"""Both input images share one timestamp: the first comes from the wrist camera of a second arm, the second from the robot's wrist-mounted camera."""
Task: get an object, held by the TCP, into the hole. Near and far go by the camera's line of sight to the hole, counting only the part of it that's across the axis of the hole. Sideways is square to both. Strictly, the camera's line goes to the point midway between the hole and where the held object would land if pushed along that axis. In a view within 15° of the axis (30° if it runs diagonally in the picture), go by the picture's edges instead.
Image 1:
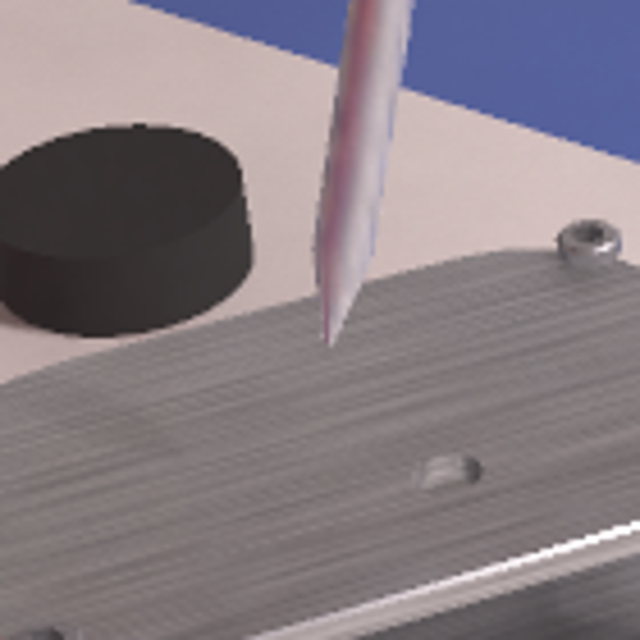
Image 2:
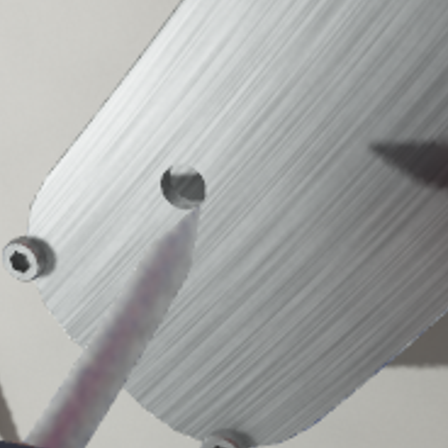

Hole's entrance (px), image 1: [448, 473]
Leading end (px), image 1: [328, 343]
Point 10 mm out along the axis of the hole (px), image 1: [437, 384]
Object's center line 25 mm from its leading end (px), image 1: [371, 66]
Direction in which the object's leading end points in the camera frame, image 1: [-0.19, 0.92, 0.33]
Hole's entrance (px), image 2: [183, 187]
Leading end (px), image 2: [197, 208]
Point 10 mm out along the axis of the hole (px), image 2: [150, 217]
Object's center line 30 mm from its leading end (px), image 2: [70, 419]
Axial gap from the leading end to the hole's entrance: 14.8 mm
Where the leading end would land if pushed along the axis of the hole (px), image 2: [243, 163]
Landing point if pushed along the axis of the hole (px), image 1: [347, 476]

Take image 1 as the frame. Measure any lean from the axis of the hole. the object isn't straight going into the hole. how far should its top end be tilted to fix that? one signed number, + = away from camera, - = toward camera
-18.1°

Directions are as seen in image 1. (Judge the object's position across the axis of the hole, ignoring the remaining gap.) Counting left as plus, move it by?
-9.2 mm

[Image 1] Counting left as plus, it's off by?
9.2 mm

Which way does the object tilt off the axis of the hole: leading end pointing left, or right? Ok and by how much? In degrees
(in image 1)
Left, 16.1°

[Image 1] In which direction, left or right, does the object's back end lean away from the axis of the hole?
Right

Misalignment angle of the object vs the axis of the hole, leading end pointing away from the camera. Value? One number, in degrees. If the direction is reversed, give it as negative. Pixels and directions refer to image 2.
-19.8

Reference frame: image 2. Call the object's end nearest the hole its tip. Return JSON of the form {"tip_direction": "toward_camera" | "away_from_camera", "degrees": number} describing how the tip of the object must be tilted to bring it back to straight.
{"tip_direction": "away_from_camera", "degrees": 19.8}
